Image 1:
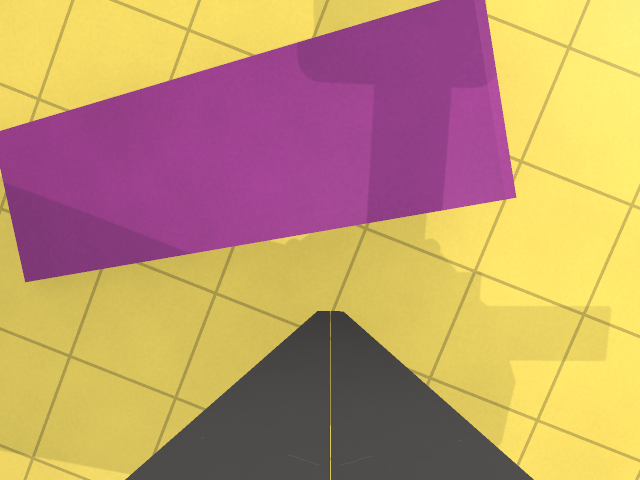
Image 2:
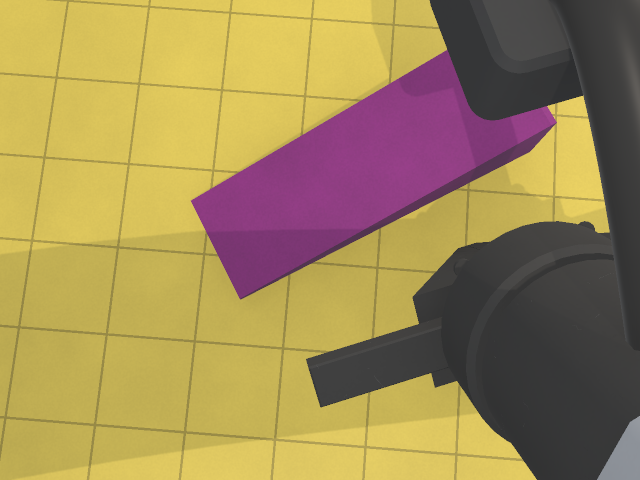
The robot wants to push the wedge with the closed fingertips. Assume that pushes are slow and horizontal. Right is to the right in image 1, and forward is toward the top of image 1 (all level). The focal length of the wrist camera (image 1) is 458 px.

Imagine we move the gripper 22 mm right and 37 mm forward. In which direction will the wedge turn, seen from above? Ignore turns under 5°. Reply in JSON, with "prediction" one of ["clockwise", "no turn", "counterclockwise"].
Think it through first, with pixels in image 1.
The push goes from (330, 319) to (419, 168).
In image 1, it goes mostly up.
The center of mass is at (288, 151).
The push's line passes right of the center of mass.
Pushing up, right of the center of mass, turns it counterclockwise.
Answer: {"prediction": "counterclockwise"}

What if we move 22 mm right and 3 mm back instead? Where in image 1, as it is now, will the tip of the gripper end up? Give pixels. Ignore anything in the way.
(420, 332)
